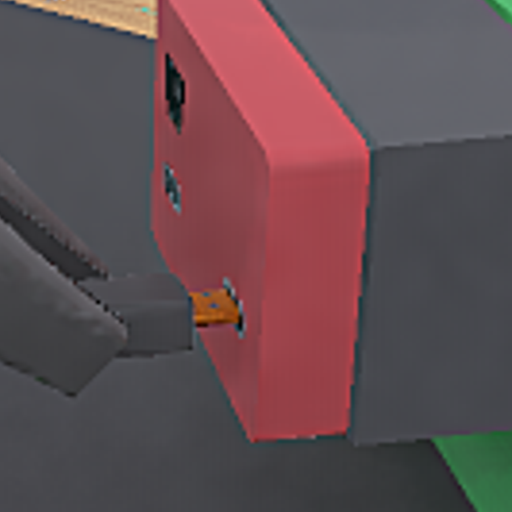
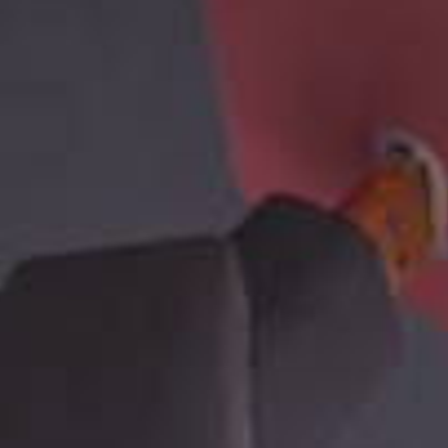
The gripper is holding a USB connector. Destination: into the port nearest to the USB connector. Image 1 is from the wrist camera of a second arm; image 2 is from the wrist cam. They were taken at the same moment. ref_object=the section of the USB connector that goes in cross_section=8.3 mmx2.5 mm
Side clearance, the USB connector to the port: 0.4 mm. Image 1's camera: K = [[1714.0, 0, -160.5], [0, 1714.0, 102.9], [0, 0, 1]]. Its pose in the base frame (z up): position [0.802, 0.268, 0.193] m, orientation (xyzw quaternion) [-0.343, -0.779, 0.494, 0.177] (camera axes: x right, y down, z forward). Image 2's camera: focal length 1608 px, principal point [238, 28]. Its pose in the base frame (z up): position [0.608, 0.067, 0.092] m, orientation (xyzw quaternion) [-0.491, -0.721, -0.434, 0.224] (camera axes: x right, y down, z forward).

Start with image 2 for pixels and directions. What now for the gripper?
Twist the USB connector 10 deg clockwise, as seen from its back end. Then guide it straight in.
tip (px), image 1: [232, 306]
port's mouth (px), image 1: [233, 307]
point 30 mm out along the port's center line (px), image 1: [25, 328]
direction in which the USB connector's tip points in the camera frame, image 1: [0.99, -0.09, 0.04]
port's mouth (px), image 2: [411, 194]
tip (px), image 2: [413, 197]
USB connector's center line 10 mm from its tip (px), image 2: [310, 309]
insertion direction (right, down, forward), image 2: [0.65, -0.59, 0.48]
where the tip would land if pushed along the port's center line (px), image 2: [415, 196]
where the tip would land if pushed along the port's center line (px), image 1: [233, 305]
